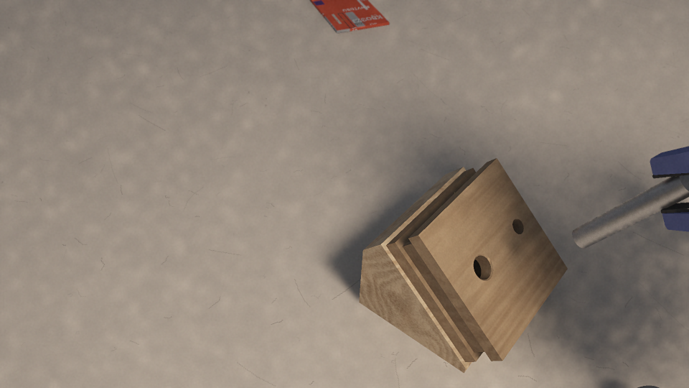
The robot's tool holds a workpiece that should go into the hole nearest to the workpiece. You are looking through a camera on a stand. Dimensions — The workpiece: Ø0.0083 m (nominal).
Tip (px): (580, 238)
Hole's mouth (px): (483, 267)
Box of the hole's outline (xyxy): [474, 255, 492, 279]
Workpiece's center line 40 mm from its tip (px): (673, 190)
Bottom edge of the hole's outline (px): (486, 279)
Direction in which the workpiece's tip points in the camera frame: [-0.46, 0.45, 0.77]
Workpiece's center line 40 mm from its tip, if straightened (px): (685, 214)
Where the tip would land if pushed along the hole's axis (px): (496, 257)
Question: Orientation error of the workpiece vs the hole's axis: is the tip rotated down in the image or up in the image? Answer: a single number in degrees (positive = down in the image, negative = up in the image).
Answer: 12.3
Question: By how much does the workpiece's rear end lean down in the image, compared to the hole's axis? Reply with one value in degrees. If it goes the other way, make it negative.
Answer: -12.3
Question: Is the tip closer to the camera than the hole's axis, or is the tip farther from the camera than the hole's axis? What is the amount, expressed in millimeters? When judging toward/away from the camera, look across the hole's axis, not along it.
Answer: Farther, 9.3 mm
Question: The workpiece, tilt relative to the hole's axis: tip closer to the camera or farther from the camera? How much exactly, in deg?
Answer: Farther, 1.6°
